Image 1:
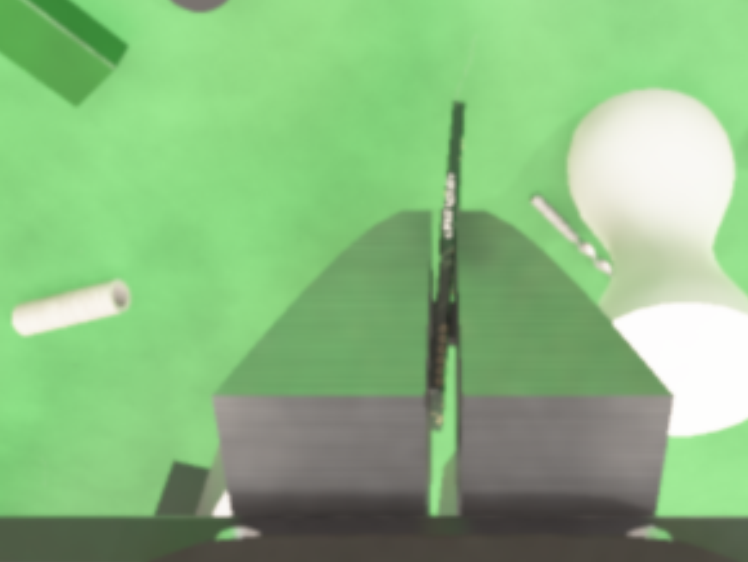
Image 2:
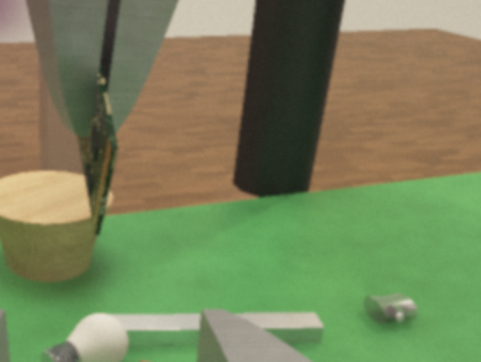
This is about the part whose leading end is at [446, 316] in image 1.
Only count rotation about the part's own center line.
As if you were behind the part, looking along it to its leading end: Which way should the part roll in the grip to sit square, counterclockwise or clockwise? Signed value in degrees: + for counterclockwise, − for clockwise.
5
